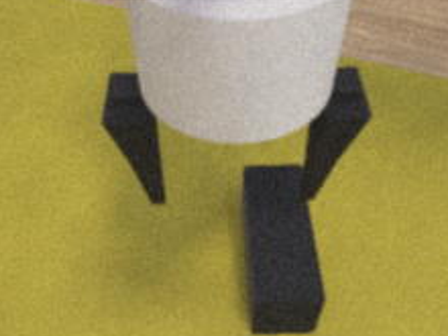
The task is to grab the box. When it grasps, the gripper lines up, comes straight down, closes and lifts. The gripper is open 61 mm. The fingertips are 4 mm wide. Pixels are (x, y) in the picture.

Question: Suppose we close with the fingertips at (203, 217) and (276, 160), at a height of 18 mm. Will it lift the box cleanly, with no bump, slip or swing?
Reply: No
